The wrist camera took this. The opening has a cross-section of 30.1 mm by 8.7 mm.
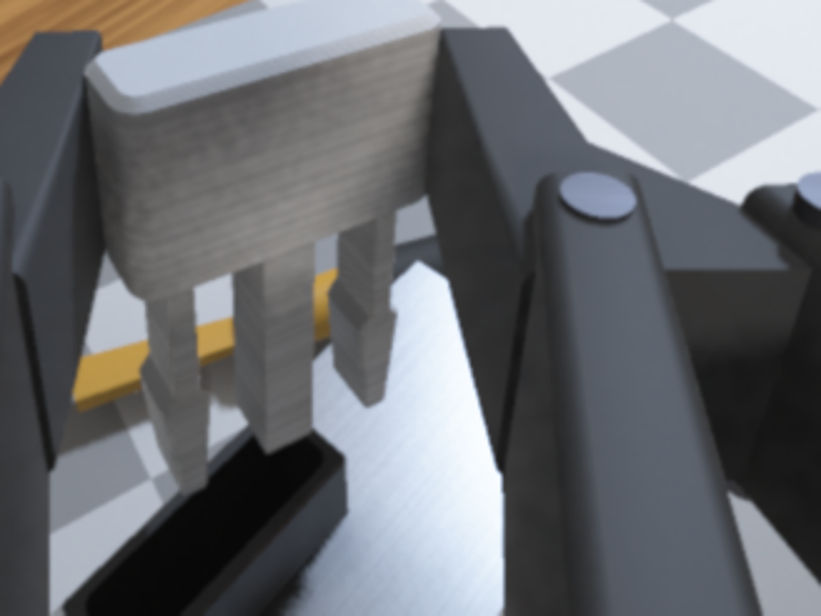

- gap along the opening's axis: 7 mm
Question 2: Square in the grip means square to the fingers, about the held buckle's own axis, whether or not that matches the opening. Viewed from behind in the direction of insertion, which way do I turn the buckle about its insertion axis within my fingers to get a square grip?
Clockwise
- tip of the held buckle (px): [273, 421]
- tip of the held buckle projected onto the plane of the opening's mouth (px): [277, 452]
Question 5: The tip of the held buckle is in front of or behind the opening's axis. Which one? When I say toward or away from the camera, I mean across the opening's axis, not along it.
behind
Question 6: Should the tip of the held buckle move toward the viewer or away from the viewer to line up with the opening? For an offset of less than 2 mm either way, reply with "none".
toward
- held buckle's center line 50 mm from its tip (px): [269, 32]
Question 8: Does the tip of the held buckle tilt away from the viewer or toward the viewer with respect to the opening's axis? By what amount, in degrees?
toward, 8°
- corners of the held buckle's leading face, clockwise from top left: [155, 443], [351, 356], [386, 399], [183, 496]
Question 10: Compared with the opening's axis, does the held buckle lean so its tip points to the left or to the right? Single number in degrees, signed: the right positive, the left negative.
-5
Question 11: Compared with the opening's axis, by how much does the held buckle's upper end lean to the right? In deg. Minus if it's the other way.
+5
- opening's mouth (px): [210, 527]
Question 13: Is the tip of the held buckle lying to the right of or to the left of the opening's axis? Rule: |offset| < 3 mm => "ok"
right
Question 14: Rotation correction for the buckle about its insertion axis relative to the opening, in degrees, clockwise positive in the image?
-16
